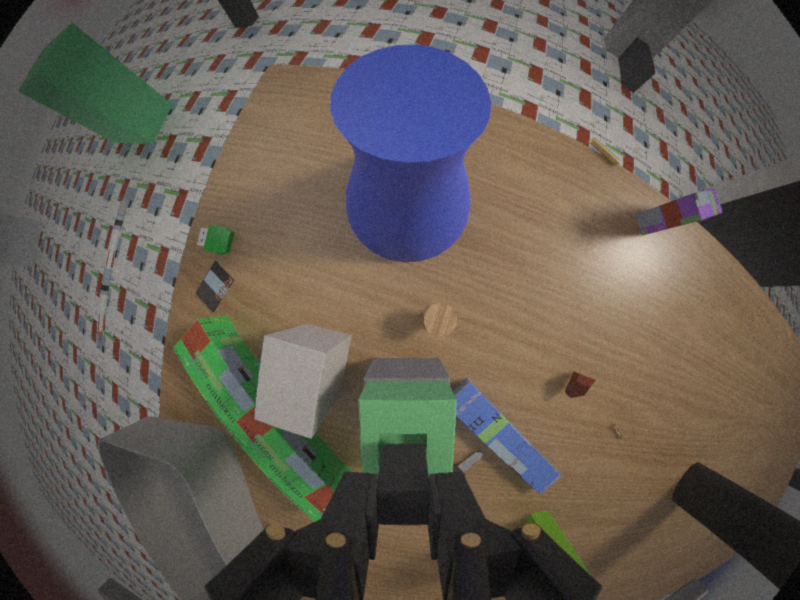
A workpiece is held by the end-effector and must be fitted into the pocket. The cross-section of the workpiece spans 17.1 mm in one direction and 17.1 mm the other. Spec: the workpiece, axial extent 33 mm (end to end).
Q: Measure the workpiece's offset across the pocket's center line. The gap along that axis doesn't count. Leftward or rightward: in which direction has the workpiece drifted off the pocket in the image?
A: Rightward

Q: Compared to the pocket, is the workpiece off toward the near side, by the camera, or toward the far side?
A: Toward the far side, 1.5 mm.
